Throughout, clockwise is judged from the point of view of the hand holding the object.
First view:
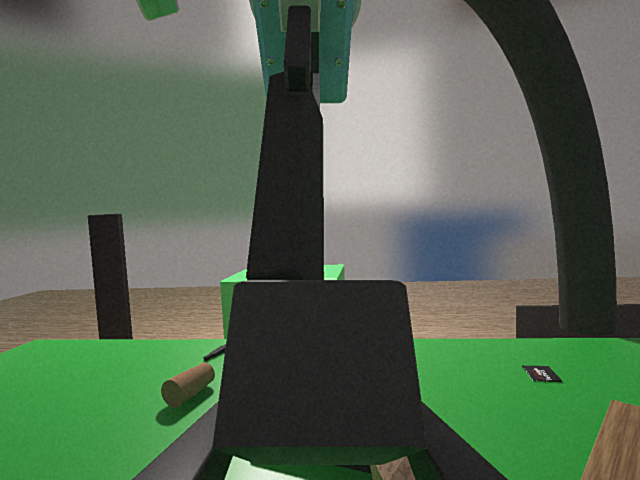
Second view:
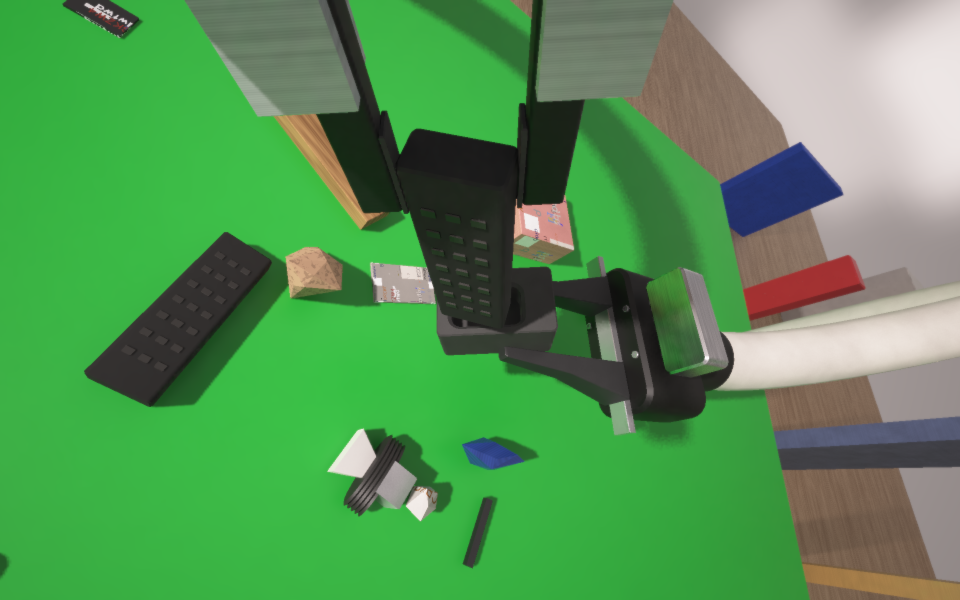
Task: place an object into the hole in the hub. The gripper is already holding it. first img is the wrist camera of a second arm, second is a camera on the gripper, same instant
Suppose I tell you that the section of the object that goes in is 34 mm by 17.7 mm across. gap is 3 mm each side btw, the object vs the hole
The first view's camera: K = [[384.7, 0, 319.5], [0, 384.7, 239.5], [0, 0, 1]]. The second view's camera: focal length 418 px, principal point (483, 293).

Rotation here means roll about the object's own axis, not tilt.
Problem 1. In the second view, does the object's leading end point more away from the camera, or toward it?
away
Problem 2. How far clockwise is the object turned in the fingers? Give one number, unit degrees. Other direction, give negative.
18
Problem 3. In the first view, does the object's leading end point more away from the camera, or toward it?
toward
